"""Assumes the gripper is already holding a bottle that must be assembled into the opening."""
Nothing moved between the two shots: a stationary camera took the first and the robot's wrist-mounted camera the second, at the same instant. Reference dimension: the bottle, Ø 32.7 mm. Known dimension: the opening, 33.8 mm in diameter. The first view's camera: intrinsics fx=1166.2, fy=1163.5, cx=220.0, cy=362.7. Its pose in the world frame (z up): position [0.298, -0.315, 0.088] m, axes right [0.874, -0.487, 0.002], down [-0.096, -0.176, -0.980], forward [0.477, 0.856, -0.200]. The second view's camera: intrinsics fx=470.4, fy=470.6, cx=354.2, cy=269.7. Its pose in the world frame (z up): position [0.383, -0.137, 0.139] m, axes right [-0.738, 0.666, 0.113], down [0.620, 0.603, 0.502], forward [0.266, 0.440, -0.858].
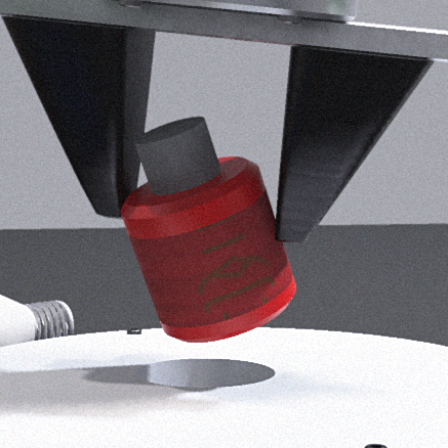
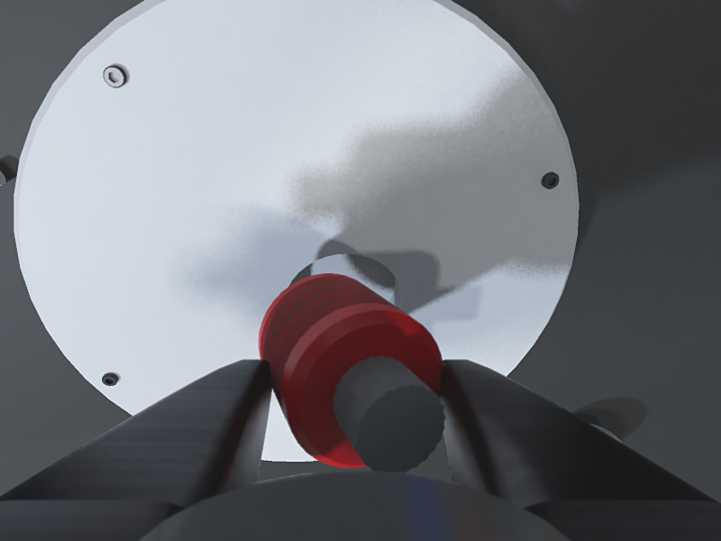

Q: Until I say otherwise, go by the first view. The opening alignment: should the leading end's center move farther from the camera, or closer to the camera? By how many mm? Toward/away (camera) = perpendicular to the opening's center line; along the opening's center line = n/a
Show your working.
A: The first view: leading end at [231, 314], opening at [205, 372]
The second view: leading end at [321, 334], opening at [343, 306]
Let g be the gap along the axis, d the offset away from the first view's camera, and s the offset to the right in the first view
s ≈ 6.3 mm
In the first view it looks 13.6 mm out along the axis: 0.98 g + 0.21 d = 13.6
In the second view it looks 6.0 mm out along the axis: 0.57 g + 0.81 d + 0.09 s = 6.0
Solving: g = 14.6 mm, d = -3.6 mm
=> 3.6 mm farther
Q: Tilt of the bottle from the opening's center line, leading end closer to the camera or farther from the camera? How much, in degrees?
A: 12° farther
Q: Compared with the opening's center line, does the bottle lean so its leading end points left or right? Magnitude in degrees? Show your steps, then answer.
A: Leading end at [231, 314]
30 mm back along its center line: [191, 195]
If it were straight, that would be at [232, 184]
The difference has a component of 40.5 px left
At about 4.41 px/mm, that's 40.5 / 4.41 = 9.2 mm
Its rear end leans asin(9.2 / 30) = 18° that way, so its leading end points right
=> 18° right
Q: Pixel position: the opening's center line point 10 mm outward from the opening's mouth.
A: [204, 331]
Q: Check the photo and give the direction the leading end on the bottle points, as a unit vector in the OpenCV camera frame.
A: [0.30, 0.87, 0.38]
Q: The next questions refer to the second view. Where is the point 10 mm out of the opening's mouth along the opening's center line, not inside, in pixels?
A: [347, 327]
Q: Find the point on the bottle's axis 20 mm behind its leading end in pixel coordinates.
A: [349, 366]
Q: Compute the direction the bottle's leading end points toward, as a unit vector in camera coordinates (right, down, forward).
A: [-0.36, -0.23, 0.91]
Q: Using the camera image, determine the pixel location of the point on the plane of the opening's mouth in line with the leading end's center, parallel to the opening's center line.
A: [319, 301]
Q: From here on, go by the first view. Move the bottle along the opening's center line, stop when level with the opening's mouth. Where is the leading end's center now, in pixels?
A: [231, 375]
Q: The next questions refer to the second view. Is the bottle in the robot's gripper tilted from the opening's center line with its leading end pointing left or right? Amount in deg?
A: 16° left
